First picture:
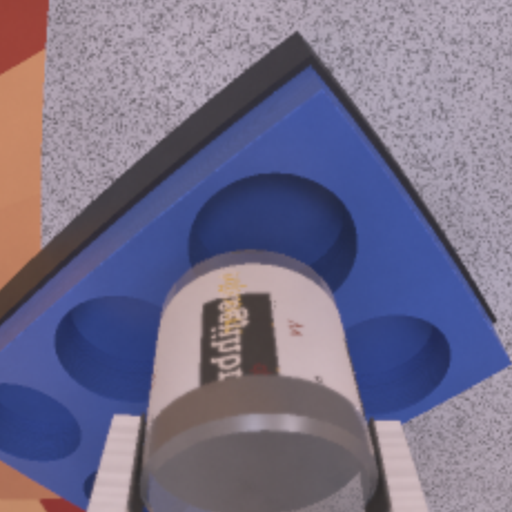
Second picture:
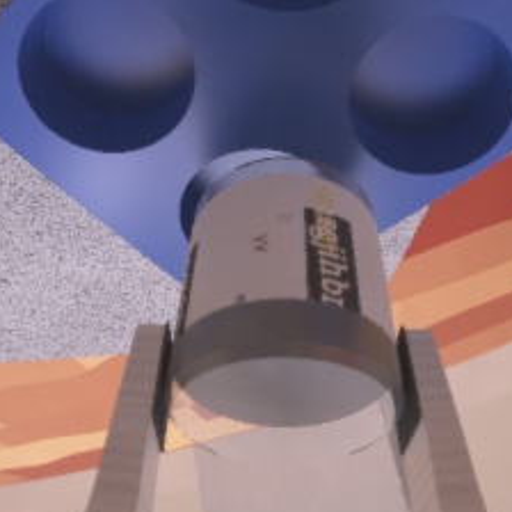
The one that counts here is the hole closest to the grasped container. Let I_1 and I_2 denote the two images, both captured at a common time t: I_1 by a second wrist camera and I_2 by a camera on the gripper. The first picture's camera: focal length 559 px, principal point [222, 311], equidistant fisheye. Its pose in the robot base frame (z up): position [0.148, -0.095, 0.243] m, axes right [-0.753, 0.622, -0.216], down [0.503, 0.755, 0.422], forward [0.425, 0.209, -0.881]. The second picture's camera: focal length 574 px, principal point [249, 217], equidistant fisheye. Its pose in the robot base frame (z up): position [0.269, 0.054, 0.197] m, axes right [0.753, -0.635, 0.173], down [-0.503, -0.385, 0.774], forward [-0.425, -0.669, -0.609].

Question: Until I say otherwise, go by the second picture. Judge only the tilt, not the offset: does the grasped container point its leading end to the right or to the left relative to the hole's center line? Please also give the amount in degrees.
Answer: right, 1 degree
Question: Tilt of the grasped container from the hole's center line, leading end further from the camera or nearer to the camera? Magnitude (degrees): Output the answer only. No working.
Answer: nearer, 2 degrees
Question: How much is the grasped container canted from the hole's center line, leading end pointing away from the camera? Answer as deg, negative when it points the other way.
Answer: -2
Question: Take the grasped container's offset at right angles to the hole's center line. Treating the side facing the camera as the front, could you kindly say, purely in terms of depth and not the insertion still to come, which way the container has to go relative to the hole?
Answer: Toward the back
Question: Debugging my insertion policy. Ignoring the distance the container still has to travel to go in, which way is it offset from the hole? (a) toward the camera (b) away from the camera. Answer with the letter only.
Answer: a
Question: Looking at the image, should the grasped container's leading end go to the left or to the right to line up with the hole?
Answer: left
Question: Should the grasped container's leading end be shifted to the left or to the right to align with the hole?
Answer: left
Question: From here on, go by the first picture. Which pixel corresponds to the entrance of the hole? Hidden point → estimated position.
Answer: [273, 250]
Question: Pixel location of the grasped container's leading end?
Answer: [249, 321]
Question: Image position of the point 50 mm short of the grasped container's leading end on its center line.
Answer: [258, 468]
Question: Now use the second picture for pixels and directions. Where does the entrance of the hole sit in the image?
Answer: [259, 218]
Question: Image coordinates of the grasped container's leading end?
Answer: [285, 226]
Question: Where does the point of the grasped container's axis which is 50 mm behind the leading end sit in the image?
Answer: [284, 385]
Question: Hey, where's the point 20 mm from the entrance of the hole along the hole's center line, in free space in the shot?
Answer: [258, 263]
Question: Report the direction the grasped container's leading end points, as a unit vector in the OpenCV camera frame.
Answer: [0.05, -0.65, 0.76]
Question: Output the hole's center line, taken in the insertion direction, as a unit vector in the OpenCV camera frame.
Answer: [0.02, -0.63, 0.78]
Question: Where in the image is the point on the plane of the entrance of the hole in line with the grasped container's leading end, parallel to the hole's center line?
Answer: [283, 187]
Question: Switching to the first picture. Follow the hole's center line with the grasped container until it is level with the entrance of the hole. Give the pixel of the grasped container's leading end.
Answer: [248, 283]
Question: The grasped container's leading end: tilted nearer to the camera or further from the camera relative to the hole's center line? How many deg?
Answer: further, 2 degrees
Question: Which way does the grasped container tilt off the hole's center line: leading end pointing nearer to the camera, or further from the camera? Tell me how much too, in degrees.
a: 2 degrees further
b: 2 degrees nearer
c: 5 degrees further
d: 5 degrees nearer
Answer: a
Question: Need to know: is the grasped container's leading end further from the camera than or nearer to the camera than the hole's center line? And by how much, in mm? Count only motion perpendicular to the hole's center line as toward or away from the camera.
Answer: further, 11.1 mm
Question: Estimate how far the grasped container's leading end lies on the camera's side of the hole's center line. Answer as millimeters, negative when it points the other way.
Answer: -11.1
